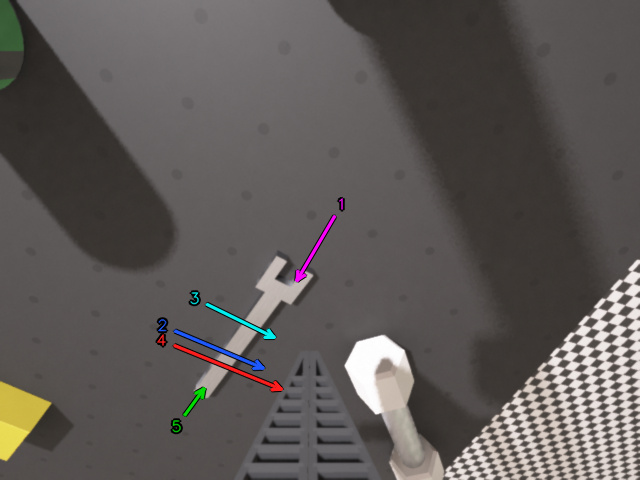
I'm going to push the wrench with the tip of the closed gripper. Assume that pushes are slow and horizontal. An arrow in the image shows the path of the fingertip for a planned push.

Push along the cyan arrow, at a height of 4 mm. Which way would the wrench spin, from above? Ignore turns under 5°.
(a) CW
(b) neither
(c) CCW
a
